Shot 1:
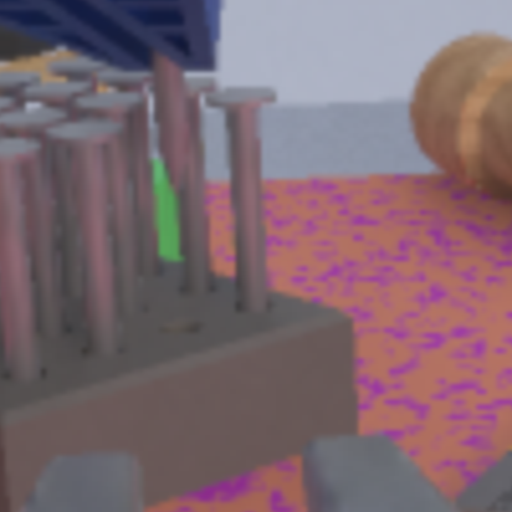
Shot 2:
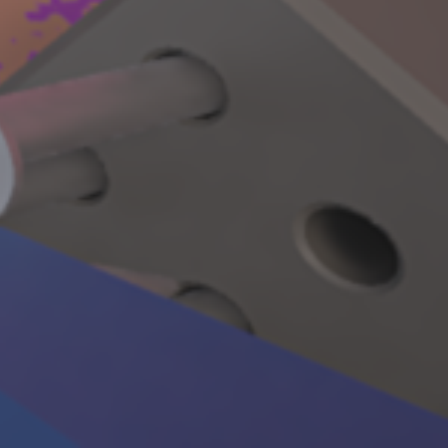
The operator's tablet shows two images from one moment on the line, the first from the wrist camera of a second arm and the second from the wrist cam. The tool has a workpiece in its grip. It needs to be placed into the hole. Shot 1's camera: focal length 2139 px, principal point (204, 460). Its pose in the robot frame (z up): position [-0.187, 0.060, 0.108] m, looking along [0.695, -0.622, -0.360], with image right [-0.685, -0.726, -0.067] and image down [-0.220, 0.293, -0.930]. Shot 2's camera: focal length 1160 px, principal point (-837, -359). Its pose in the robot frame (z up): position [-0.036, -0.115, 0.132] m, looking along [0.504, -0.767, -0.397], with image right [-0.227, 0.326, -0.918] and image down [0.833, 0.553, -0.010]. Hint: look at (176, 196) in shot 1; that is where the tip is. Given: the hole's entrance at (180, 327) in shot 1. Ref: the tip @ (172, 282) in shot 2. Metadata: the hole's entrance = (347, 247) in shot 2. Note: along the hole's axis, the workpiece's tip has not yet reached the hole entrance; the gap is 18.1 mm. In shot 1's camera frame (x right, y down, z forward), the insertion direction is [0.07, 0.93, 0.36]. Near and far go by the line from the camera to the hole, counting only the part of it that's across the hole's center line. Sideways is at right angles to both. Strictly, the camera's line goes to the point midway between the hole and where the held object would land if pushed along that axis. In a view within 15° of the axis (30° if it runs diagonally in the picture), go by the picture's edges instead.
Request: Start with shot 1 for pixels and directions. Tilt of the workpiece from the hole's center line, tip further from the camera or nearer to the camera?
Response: Nearer
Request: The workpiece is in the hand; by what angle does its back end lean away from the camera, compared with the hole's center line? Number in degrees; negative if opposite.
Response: 2.9
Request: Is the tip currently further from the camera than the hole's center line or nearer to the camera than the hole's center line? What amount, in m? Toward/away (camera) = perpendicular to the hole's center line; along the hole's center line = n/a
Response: Further, 0.002 m
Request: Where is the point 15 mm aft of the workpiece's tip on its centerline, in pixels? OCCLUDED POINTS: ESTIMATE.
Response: (168, 85)
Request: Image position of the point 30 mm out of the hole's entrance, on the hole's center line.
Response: (164, 112)
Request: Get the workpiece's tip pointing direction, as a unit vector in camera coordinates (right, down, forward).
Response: [0.06, 0.95, 0.31]
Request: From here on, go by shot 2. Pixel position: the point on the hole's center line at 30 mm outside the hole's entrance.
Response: (101, 342)
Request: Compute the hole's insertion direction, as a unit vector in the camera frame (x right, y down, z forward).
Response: [0.92, 0.01, 0.40]
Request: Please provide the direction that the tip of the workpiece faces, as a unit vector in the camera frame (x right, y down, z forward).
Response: [0.94, 0.00, 0.35]
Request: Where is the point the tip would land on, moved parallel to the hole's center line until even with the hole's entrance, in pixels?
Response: (310, 231)
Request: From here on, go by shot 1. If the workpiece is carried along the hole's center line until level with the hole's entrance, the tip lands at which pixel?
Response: (185, 322)
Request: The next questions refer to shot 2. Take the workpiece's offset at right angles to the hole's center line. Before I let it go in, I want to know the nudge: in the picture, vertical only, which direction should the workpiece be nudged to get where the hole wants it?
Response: Down
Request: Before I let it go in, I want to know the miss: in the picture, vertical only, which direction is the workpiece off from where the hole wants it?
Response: Up
